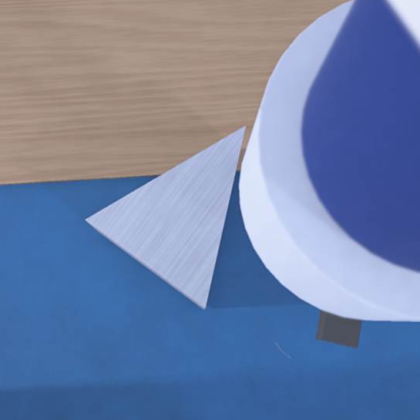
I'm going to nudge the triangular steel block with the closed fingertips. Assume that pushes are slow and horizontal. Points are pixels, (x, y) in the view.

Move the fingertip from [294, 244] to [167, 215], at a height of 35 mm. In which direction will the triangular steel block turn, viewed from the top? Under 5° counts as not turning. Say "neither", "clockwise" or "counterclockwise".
neither
